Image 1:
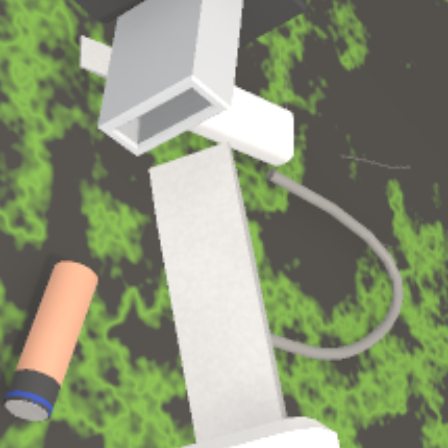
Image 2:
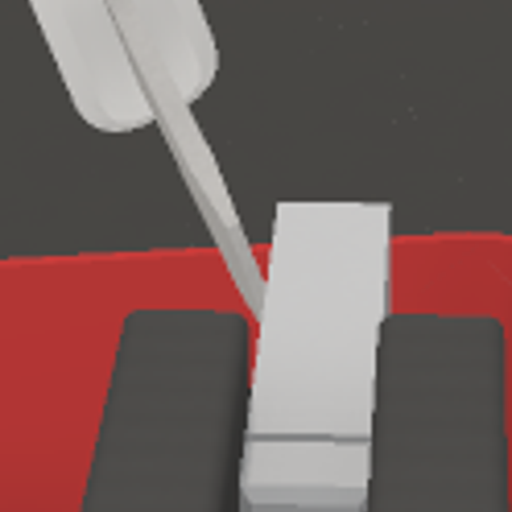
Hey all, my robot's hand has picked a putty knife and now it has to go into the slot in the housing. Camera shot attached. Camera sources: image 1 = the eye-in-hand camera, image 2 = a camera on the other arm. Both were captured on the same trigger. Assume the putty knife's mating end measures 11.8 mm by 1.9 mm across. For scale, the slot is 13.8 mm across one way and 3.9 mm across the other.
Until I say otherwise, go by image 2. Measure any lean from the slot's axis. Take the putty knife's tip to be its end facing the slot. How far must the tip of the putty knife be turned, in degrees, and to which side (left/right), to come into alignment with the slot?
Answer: 21 degrees, left
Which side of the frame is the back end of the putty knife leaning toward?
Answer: Left
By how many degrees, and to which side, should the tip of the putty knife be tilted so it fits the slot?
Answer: 21° to the left
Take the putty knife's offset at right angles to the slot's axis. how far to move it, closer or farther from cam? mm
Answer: closer, 0.8 mm
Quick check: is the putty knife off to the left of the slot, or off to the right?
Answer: It's off to the left.
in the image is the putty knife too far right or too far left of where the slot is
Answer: too far left
